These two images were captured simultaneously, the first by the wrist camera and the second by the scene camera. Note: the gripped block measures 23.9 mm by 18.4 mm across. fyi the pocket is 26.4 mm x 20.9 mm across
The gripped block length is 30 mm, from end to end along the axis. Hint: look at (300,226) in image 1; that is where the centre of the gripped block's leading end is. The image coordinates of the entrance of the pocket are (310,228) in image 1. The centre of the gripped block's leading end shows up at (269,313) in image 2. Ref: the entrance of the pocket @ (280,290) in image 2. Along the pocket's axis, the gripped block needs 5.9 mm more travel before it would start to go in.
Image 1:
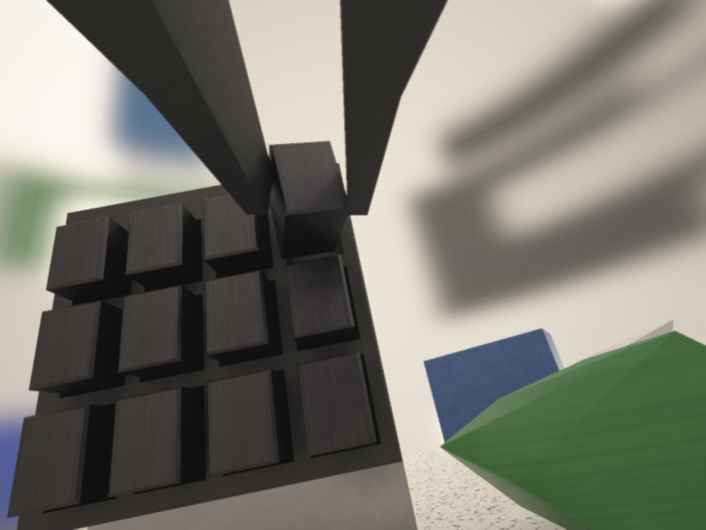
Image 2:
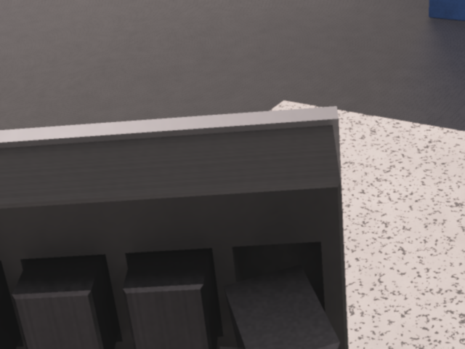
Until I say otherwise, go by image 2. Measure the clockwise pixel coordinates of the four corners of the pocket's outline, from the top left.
(232,246), (321,241), (326,331), (242,335)
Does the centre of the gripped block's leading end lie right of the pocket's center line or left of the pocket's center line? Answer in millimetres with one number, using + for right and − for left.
-2.6
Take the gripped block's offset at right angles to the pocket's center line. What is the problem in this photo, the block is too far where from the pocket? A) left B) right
A
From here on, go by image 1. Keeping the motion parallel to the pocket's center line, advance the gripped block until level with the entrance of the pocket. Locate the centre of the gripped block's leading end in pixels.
(303,234)
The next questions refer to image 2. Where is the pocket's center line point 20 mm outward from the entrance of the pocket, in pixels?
(280,343)
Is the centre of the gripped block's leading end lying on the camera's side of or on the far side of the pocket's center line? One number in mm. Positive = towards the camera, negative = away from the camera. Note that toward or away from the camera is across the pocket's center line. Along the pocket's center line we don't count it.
-2.3
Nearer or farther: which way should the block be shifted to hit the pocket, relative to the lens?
Nearer
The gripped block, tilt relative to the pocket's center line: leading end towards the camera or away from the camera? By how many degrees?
towards, 1 degree
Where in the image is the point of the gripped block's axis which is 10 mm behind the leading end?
(280,339)
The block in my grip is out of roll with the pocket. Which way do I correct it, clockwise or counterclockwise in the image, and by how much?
Clockwise, by 5°.
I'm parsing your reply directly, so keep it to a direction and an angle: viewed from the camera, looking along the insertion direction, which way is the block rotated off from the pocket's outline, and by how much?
counterclockwise 5°
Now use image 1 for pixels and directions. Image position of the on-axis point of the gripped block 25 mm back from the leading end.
(307,183)
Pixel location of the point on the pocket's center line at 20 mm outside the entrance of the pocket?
(300,197)
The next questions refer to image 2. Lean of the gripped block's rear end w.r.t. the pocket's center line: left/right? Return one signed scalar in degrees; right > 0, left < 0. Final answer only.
15
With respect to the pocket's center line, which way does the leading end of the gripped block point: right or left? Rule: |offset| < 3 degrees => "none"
left
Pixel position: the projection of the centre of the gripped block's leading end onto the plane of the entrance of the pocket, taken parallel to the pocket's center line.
(269,298)
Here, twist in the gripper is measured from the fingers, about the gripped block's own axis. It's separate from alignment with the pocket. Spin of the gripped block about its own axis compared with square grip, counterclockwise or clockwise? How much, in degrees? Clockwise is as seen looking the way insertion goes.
counterclockwise, 16 degrees
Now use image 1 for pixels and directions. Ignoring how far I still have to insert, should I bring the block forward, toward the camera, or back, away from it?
I should bring it back.
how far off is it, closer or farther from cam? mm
closer, 1.7 mm
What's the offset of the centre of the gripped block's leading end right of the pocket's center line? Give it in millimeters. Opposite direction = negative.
-3.1
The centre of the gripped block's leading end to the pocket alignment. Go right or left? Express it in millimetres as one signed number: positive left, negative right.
-3.1
